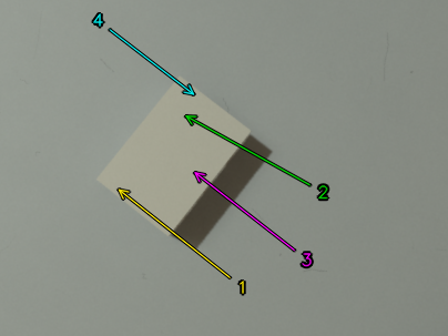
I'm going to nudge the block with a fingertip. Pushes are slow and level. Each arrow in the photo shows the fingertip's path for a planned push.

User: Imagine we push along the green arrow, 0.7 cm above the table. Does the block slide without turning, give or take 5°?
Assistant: No.
